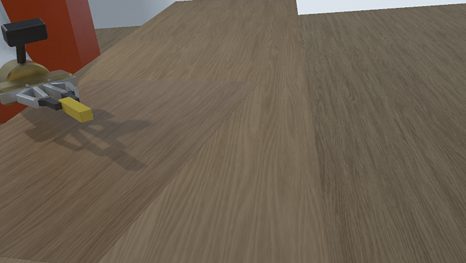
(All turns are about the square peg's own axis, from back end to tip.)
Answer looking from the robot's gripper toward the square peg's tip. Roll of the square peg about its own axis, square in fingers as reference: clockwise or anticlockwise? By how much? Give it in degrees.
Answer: Clockwise, 1°

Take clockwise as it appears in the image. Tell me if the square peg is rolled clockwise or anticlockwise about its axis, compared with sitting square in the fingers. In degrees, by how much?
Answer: Anticlockwise, 1°
